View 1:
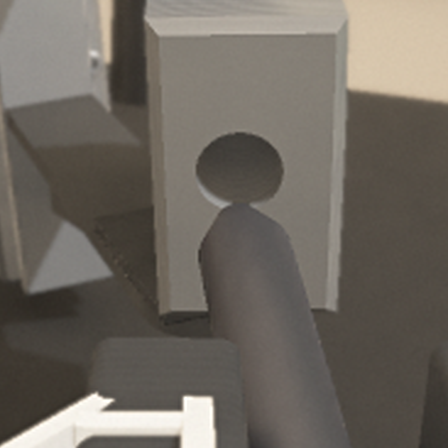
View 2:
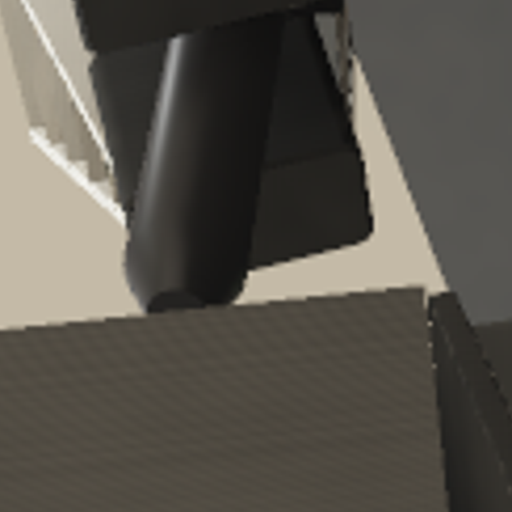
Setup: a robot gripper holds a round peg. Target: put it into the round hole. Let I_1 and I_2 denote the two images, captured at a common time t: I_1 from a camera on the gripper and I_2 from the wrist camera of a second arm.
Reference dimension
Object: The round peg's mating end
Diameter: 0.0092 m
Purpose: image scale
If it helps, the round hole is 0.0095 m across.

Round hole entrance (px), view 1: (239, 172)
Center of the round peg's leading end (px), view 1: (237, 221)
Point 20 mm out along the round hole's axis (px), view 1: (246, 270)
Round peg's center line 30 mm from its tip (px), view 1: (288, 432)
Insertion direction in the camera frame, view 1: [0.01, -0.56, 0.83]
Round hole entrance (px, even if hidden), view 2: (157, 400)
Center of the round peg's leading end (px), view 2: (176, 314)
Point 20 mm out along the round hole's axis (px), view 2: (157, 214)
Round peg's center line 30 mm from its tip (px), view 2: (217, 90)
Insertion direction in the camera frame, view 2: [-0.01, 0.72, -0.69]
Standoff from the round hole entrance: 8.1 mm
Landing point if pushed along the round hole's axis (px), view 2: (177, 393)
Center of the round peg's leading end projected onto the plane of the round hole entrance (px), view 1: (235, 184)
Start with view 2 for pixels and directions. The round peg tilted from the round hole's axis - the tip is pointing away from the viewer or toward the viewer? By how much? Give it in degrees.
Toward, 5.5°
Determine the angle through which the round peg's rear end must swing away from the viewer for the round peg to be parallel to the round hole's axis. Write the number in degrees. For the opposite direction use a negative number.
-5.5
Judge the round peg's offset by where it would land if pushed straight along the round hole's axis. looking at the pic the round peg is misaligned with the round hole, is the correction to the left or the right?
to the left
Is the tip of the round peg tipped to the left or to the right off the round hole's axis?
Left
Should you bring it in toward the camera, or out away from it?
Out away from it
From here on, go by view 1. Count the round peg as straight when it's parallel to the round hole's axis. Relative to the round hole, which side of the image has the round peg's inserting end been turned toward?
Left
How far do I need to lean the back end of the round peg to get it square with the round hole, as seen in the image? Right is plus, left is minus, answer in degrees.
-6.0°
